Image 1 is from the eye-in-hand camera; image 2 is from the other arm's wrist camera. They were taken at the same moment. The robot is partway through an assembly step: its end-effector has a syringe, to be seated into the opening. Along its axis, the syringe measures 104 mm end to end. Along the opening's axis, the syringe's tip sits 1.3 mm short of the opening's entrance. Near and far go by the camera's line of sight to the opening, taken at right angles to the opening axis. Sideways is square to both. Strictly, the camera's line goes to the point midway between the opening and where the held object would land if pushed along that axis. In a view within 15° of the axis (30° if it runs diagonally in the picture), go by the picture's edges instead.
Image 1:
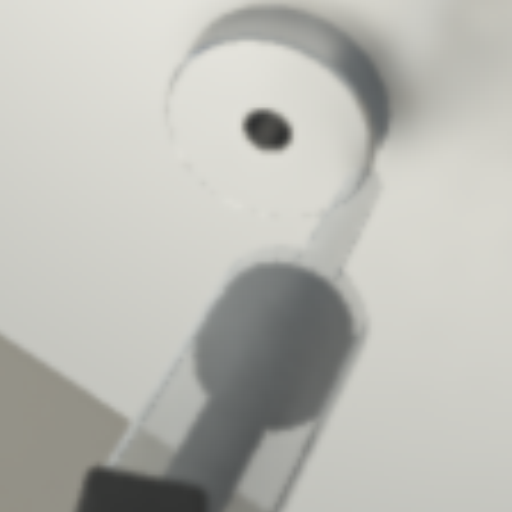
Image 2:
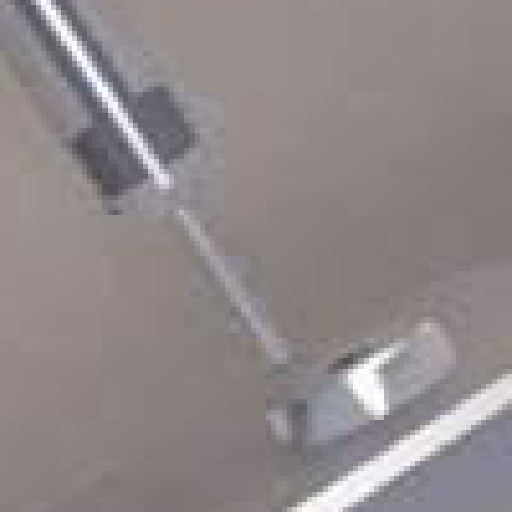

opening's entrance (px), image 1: (267, 130)
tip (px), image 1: (364, 183)
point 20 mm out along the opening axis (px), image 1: (187, 277)
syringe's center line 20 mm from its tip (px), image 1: (298, 302)
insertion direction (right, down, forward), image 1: [0.30, -0.45, 0.85]
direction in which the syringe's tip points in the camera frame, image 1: [0.27, -0.31, 0.91]
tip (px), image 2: (285, 367)
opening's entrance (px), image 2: (348, 359)
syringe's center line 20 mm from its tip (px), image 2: (172, 197)
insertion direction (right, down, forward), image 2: [0.44, 0.89, 0.10]
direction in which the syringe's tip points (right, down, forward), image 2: [0.51, 0.83, 0.23]
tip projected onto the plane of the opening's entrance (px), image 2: (291, 378)
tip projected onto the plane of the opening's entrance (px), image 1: (368, 174)
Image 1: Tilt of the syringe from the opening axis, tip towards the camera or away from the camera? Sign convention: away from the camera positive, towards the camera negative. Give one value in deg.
9
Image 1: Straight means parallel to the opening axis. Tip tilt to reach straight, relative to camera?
9° toward the camera.
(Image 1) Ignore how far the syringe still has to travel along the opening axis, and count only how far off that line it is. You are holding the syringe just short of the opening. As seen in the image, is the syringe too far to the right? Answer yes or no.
Yes
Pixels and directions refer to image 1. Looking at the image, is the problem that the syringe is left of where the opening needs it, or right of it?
It's right of it.
